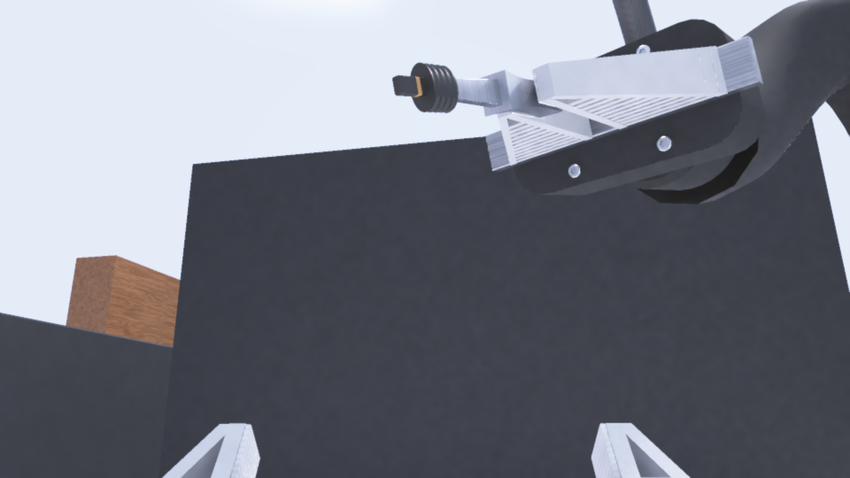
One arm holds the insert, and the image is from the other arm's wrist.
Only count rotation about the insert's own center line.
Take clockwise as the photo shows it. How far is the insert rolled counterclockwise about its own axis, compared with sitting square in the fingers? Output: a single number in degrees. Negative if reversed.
-5
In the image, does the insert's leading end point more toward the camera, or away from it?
Toward
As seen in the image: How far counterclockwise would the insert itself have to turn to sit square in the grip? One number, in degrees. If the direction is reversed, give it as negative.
5
